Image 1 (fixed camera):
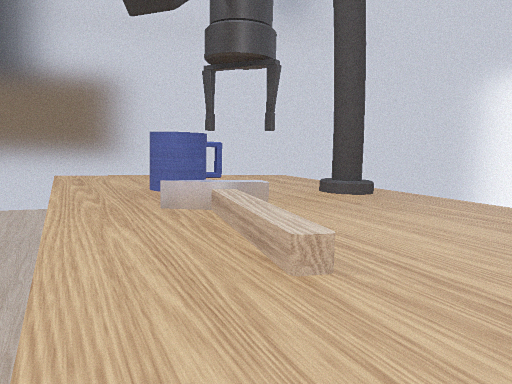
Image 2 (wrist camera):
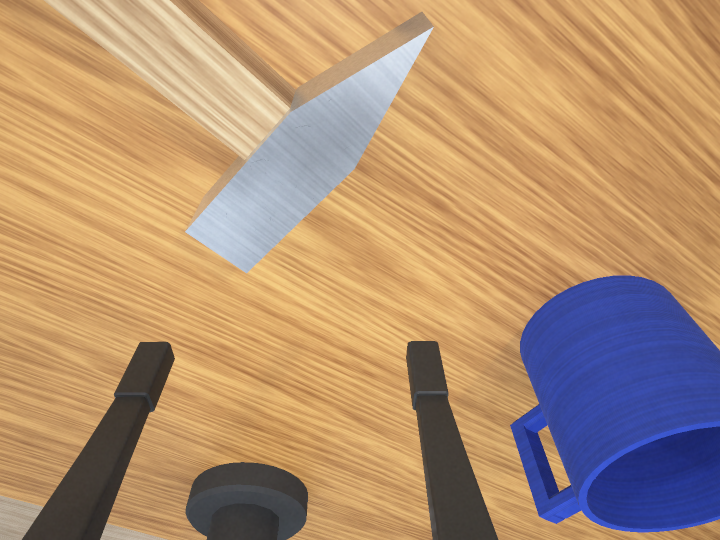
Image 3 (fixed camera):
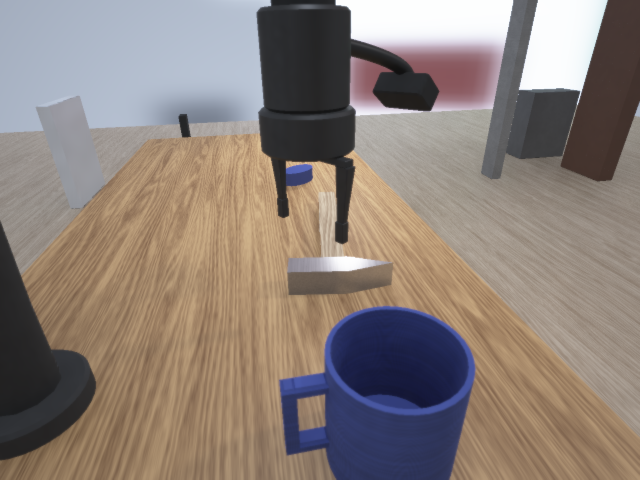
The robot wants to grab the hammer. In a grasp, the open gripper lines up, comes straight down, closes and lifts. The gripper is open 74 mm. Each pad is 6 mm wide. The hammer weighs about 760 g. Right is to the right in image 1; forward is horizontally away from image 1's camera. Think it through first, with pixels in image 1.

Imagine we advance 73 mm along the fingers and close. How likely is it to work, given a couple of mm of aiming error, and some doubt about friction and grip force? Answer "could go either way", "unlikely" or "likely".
Open fingertips: (212, 189) and (263, 194)
Their height above the table: 15 mm
Way in: a finger hits the hammer at (263, 181).
Answer: unlikely
